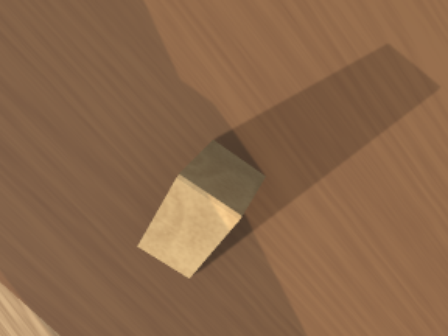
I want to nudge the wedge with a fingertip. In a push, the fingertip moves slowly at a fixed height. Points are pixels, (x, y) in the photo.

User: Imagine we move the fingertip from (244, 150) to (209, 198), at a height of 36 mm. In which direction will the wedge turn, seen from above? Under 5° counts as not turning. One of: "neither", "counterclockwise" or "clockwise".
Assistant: neither
